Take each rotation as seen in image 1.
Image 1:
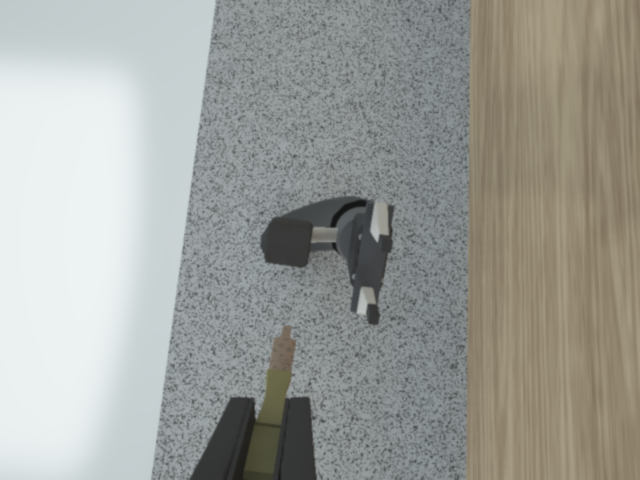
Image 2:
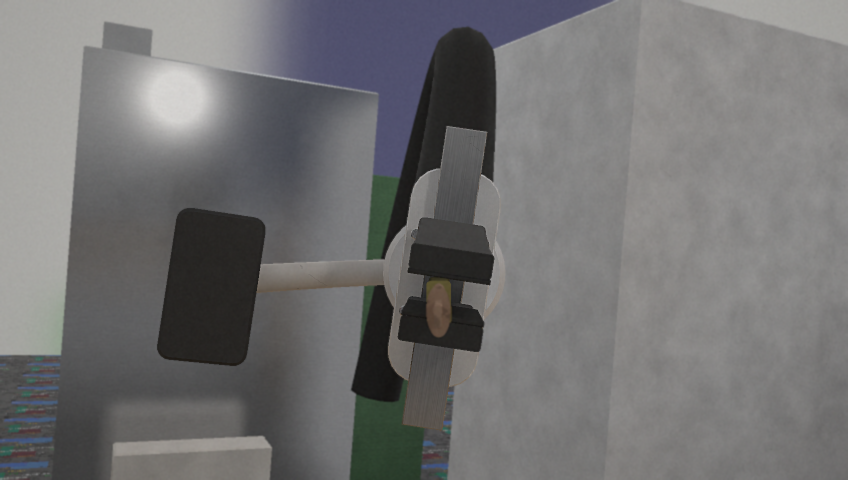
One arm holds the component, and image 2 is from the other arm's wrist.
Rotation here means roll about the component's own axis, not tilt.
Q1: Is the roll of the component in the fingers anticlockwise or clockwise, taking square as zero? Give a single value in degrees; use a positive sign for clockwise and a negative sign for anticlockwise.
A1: 10
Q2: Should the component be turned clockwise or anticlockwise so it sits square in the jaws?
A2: anticlockwise
